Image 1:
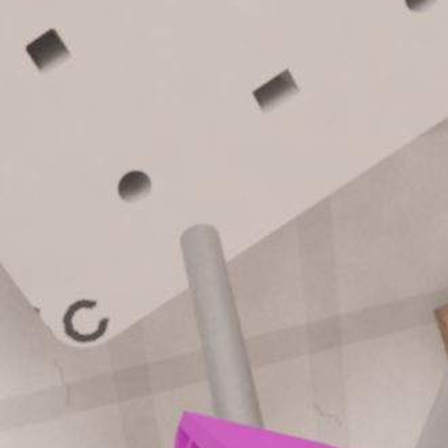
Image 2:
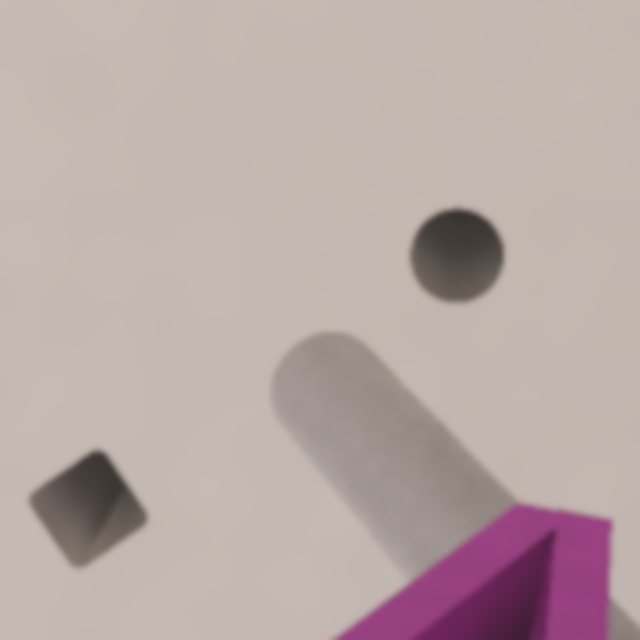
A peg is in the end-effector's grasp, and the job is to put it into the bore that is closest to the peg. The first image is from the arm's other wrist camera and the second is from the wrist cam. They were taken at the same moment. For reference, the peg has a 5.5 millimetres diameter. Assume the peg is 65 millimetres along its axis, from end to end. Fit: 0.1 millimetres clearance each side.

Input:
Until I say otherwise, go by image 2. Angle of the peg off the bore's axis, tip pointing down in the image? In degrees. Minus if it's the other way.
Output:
-5
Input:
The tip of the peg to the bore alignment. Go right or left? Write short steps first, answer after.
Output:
Tip at (325, 386), bore at (457, 255)
Gap along the axis ≈ 36.2 mm
Pushed straight in, it lands at (373, 249)
Its miss has a component of 83.8 px left
Scale that way ≈ 16.91 px/mm
Offset = 83.8 / 16.91 = 5.0 mm
Answer: Right
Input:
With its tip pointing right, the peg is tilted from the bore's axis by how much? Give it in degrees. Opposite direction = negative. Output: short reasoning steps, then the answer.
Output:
Tip at (325, 386)
20 mm back along its center line: (449, 526)
If it were straight, that would be at (286, 494)
The difference has a component of 161.1 px right
At about 24.14 px/mm, that's 161.1 / 24.14 = 6.7 mm
Its rear end leans asin(6.7 / 20) = 20° that way, so its tip points left
Answer: -20
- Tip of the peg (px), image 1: (199, 238)
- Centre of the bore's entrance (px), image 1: (134, 187)
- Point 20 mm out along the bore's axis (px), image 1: (165, 230)
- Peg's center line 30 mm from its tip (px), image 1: (234, 400)
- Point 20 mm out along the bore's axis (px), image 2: (443, 324)
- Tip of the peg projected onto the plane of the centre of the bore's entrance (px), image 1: (138, 157)
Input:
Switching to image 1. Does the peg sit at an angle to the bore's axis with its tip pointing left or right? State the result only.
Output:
Right
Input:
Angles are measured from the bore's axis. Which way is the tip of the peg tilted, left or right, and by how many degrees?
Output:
Right, 6 degrees
